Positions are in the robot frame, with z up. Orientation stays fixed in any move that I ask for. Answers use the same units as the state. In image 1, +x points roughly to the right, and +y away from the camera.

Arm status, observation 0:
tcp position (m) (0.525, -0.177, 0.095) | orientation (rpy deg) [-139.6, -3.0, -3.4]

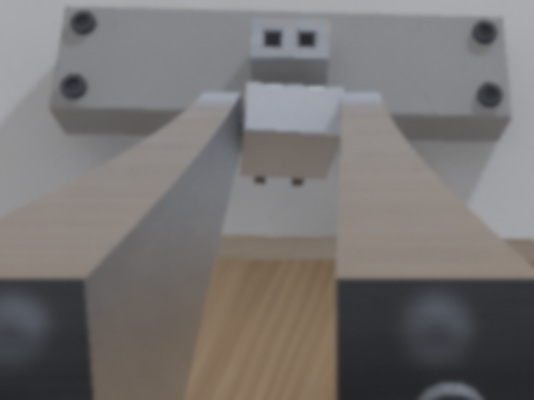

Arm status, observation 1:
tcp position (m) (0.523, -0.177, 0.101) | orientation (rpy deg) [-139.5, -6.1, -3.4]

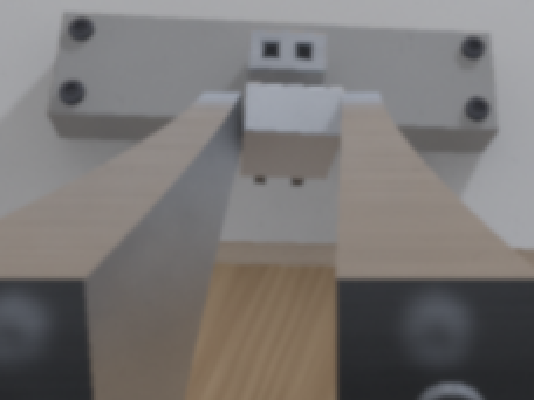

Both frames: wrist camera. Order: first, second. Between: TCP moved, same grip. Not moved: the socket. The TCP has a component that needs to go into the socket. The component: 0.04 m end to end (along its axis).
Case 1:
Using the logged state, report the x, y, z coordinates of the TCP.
(0.523, -0.177, 0.101)

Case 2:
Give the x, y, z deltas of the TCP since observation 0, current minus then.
(-0.002, 0.000, 0.006)

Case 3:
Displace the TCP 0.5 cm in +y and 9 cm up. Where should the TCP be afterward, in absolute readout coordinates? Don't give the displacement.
(0.523, -0.172, 0.191)
